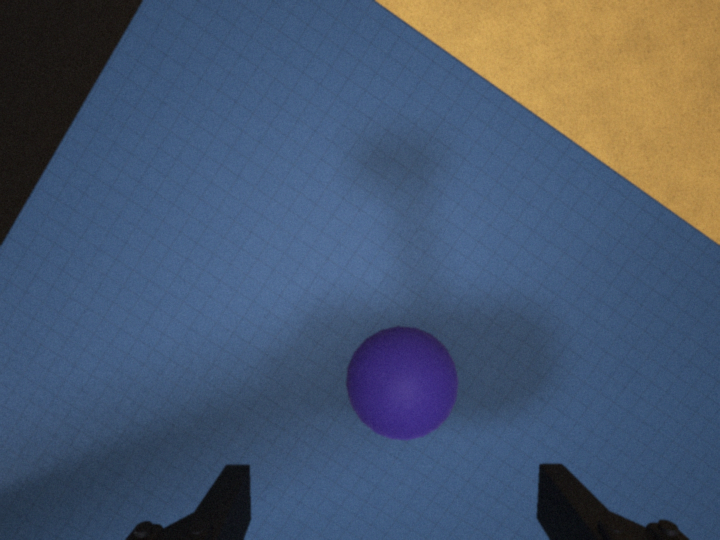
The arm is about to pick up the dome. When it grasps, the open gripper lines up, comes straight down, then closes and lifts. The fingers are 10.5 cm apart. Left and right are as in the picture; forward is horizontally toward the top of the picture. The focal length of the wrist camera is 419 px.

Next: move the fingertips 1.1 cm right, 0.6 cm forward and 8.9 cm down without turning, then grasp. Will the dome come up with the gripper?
Yes.

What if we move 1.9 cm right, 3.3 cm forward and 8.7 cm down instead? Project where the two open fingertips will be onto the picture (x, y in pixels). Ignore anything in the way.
[321, 339] and [507, 339]
